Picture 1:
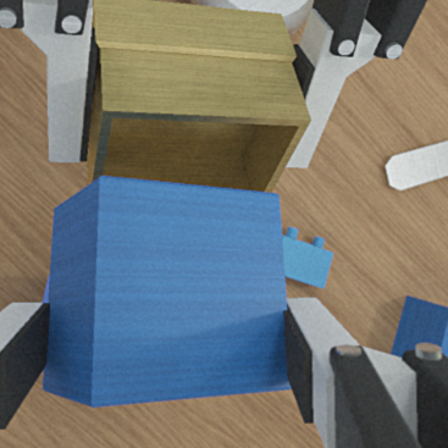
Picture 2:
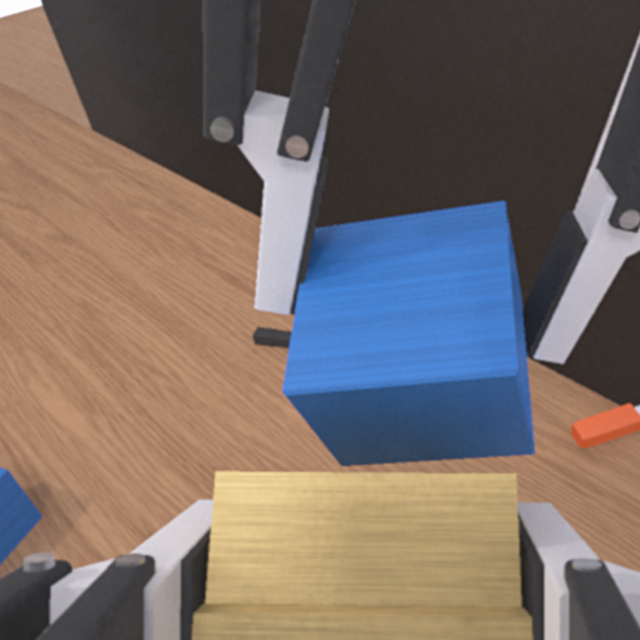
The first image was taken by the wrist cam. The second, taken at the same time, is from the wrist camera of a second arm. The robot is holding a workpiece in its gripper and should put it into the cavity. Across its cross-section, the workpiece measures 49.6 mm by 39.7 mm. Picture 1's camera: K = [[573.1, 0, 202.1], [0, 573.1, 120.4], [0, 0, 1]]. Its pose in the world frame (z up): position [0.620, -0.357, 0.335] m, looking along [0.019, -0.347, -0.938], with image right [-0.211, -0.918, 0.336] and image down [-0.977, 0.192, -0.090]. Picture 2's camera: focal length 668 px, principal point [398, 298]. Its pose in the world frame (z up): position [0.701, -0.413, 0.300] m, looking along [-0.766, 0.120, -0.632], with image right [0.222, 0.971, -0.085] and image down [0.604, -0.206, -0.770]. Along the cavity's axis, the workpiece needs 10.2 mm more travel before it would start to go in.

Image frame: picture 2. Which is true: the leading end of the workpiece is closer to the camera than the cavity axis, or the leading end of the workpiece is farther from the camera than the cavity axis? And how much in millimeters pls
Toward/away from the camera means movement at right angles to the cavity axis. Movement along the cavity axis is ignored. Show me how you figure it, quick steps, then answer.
Picture 2: leading end at [416, 427], cavity at [372, 473]
Picture 1: leading end at [162, 200], cavity at [193, 168]
Let g be the gap along the axis, d the offset away from picture 2's camera, and s the offset to the right in picture 2
s ≈ 9.9 mm
In picture 2 it looks 10.2 mm out along the axis: 1.0 g - 0.01 d = 10.2
In picture 1 it looks 7.1 mm out along the axis: 0.82 g + 0.55 d - 0.16 s = 7.1
Solving: g = 10.2 mm, d = 0.6 mm
So: 0.6 mm farther

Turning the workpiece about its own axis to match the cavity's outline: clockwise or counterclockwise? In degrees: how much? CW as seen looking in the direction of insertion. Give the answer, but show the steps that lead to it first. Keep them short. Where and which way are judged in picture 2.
Across its leading end, its midline runs from [316, 434] to [525, 419]
Matched to the cavity, that would run from [310, 423] to [524, 430]
So it's rolled about 14° clockwise
So: 14° counterclockwise

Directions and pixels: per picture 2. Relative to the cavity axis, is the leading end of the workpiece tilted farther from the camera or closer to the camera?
Closer

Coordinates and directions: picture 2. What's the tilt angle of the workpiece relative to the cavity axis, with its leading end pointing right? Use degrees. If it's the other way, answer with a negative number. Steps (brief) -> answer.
Leading end at [416, 427]
30 mm back along its center line: [419, 318]
If it were straight, that would be at [416, 298]
The difference has a component of 4.3 px right
At about 4.08 px/mm, that's 4.3 / 4.08 = 1.1 mm
Its tail end leans asin(1.1 / 30) = 2° that way, so its leading end points left
So: -2

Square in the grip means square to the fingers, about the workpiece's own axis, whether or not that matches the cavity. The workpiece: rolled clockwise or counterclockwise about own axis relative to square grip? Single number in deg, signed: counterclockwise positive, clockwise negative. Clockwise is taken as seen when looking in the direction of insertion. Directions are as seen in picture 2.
-28
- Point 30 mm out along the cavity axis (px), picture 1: [208, 263]
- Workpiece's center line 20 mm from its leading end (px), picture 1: [162, 275]
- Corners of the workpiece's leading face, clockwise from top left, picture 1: [56, 206], [101, 175], [276, 193], [206, 217]
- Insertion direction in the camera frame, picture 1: [-0.14, -0.75, 0.64]
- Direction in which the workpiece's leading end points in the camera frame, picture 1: [-0.02, -0.94, 0.34]
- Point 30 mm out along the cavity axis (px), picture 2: [374, 340]
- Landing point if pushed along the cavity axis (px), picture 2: [416, 473]
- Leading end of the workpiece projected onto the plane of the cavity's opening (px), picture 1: [159, 169]

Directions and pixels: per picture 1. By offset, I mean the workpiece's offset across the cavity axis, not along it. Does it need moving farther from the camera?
Yes.
